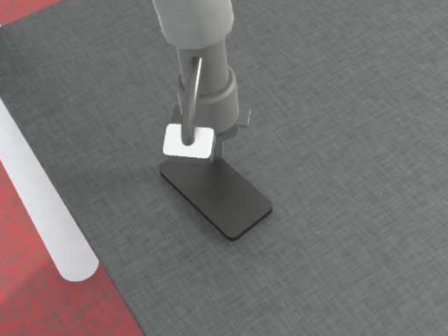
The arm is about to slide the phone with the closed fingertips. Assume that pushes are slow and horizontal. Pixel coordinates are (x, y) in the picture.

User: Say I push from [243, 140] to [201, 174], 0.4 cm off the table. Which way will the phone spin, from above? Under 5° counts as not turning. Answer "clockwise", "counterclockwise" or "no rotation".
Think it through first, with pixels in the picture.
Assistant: In the picture, it goes mostly left.
The center of mass is at [214, 188].
The push's line passes above the center of mass.
Pushing left, above the center of mass, turns it counterclockwise.
Answer: counterclockwise
